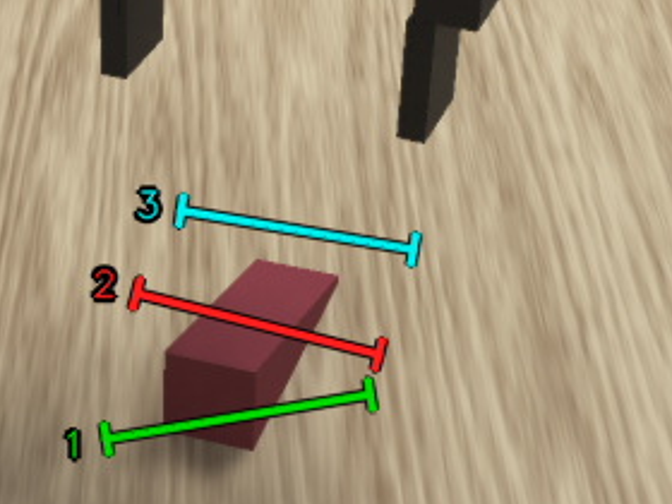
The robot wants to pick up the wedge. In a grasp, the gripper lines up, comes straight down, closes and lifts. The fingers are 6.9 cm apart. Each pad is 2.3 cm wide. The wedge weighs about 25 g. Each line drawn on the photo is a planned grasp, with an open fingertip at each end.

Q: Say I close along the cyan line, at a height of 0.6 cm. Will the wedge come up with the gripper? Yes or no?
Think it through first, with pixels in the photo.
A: Open fingertips: [181, 210] and [413, 249]
Way in: clear.
Between the pads: nothing. They close 1.3 cm to the side of it.
Answer: No
